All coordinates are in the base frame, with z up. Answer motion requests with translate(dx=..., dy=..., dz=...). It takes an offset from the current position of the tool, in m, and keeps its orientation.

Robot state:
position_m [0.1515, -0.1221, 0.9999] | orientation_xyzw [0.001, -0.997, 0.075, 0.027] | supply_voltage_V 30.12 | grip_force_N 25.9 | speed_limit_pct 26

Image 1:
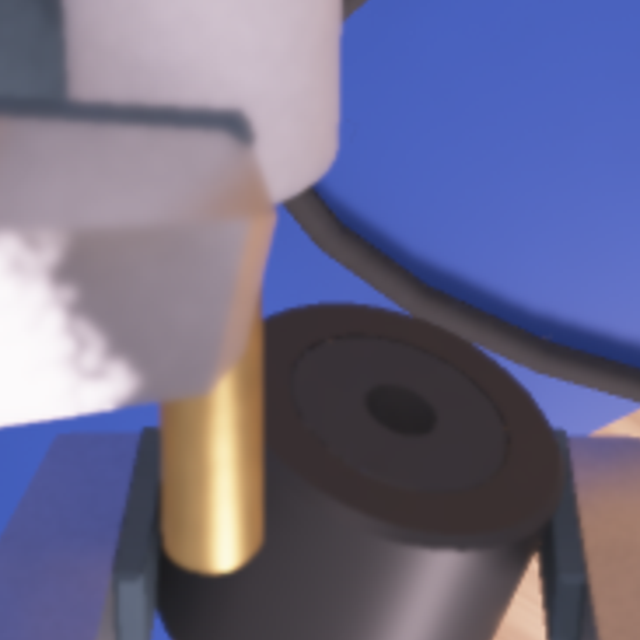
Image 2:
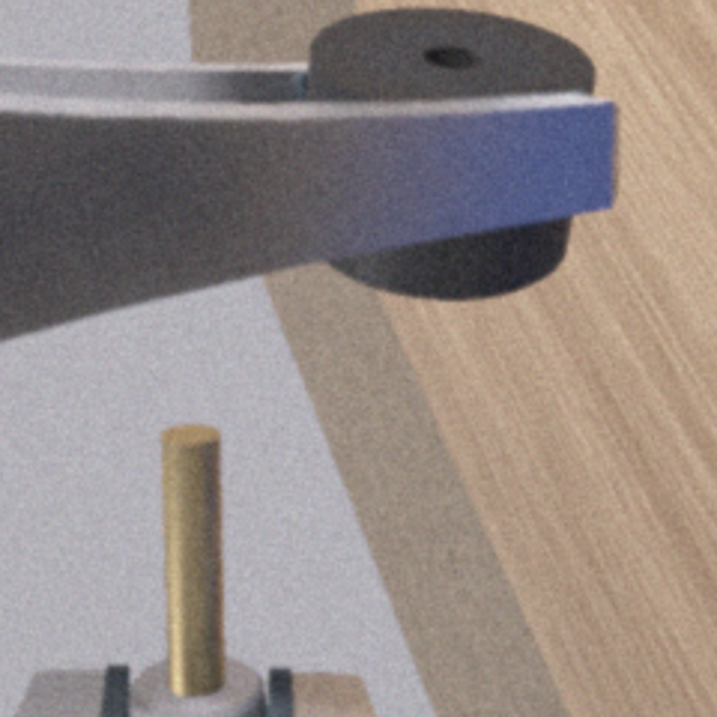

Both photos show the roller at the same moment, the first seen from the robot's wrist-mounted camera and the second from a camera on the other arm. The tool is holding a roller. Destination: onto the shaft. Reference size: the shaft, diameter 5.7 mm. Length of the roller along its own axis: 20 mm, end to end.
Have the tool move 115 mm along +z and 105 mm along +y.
translate(dx=0.0000, dy=0.1050, dz=0.1150)
